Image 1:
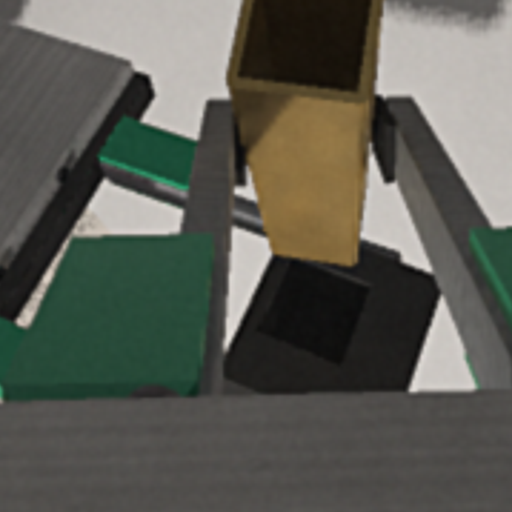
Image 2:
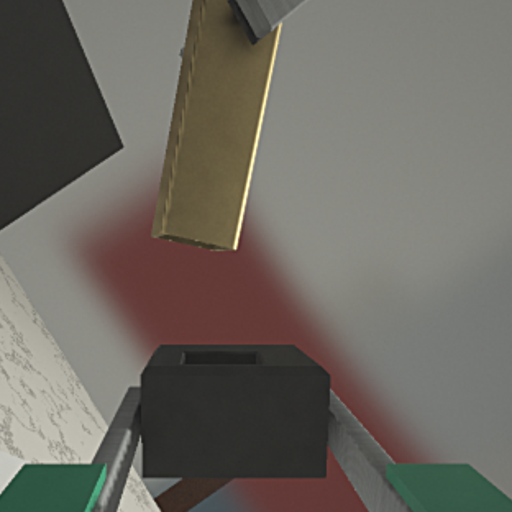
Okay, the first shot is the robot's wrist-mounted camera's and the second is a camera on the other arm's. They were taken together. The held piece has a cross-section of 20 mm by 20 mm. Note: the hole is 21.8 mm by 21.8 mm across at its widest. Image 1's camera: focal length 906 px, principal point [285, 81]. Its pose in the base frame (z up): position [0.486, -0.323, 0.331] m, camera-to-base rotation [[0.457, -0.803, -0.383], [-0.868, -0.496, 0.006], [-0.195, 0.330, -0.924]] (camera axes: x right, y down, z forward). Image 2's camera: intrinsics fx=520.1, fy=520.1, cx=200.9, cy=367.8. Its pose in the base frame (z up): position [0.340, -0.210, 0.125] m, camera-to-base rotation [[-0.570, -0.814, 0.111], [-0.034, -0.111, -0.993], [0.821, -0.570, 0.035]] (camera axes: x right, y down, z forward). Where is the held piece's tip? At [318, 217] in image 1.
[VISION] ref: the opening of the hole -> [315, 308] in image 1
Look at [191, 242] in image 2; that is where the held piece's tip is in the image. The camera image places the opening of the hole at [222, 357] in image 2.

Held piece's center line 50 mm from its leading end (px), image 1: [313, 137]
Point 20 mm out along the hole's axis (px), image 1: [317, 275]
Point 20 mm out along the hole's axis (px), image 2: [222, 286]
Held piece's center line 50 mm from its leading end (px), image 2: [229, 43]
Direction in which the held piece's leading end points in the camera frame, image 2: [-0.19, 0.97, 0.15]
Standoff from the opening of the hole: 31.6 mm
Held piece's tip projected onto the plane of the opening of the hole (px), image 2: [192, 359]
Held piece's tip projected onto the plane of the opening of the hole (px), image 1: [315, 274]

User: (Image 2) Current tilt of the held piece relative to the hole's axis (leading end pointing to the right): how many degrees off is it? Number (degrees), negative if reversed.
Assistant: -11

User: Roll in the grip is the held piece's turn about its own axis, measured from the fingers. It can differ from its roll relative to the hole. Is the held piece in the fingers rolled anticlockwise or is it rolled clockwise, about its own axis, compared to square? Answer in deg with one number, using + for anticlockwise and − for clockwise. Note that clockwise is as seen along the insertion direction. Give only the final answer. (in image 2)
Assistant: -11

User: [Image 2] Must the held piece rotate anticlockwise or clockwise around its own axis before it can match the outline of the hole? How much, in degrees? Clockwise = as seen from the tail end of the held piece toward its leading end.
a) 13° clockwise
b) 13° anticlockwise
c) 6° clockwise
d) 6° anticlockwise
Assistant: a

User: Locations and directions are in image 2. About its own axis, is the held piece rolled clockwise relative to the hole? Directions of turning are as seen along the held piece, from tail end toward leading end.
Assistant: No

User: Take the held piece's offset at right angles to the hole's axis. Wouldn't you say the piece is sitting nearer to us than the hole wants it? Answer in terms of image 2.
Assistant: Yes

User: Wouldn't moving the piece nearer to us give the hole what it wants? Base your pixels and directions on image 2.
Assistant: No

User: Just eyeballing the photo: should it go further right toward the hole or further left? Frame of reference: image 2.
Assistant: It should go further right.

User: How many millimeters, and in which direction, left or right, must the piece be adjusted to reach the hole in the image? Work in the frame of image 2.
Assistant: 8.5 mm, right
